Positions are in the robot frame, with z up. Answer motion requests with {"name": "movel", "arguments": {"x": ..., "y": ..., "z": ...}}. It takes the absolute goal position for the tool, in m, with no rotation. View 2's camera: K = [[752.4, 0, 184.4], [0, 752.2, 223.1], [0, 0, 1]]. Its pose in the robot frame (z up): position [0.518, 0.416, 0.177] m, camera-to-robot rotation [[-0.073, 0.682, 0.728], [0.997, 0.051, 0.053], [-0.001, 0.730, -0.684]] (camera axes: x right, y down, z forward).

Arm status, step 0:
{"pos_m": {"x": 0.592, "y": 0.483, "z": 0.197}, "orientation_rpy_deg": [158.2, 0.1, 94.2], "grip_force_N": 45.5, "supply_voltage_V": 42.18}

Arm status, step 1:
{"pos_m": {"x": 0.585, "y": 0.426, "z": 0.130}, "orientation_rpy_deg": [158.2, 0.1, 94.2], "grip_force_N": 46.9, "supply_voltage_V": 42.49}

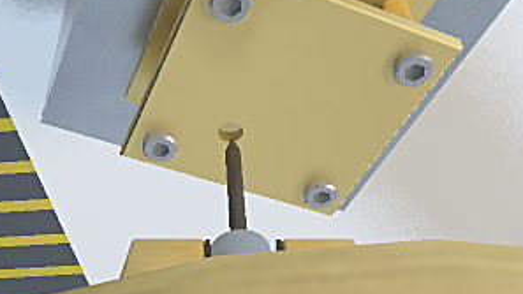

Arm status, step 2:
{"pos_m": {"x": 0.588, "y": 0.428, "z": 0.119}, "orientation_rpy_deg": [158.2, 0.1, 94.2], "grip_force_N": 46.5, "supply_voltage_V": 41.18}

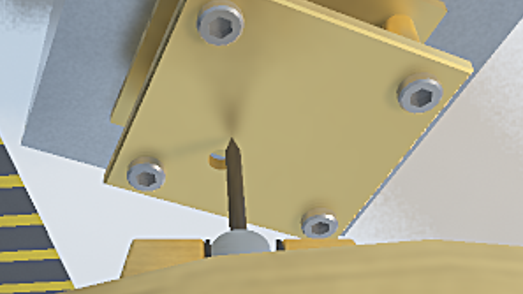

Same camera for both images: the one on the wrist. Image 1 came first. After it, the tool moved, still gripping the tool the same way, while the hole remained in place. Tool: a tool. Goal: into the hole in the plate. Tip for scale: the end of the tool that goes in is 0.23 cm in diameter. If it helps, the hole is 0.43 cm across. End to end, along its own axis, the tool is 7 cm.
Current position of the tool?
{"x": 0.588, "y": 0.428, "z": 0.119}

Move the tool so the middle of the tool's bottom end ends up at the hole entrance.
{"name": "movel", "arguments": {"x": 0.593, "y": 0.427, "z": 0.119}}

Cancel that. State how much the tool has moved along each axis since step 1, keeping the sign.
{"x": 0.003, "y": 0.002, "z": -0.011}
